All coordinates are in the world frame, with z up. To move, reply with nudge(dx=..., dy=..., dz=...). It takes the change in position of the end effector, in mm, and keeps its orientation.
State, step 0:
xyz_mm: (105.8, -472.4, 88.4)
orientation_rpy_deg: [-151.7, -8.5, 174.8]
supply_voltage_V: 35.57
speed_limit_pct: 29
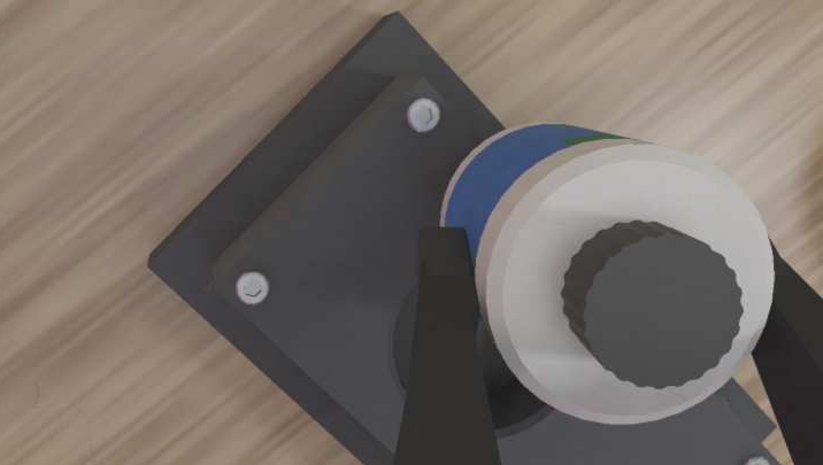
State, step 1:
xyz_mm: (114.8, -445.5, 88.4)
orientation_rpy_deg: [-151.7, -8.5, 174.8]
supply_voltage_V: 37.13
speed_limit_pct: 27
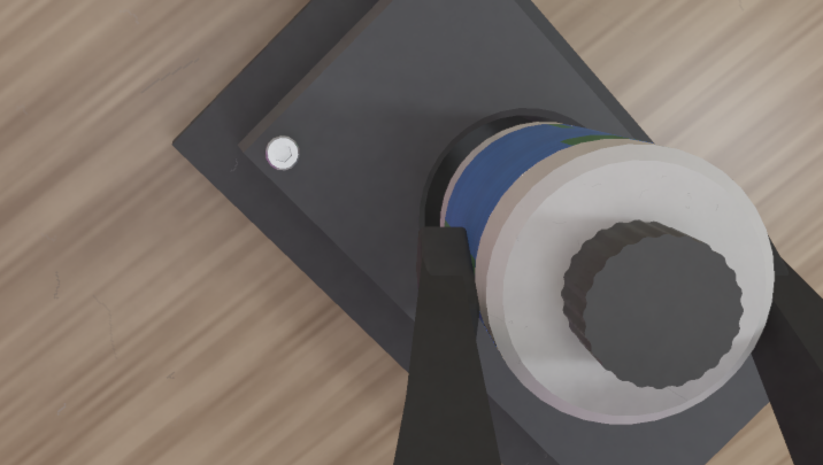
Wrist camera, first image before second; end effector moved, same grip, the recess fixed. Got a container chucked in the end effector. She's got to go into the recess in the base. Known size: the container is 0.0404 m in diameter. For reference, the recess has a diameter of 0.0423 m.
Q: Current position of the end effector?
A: (114.8, -445.5, 88.4)

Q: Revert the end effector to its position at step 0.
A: nudge(dx=-9.0, dy=-26.9, dz=0.0)

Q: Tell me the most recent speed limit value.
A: 27%
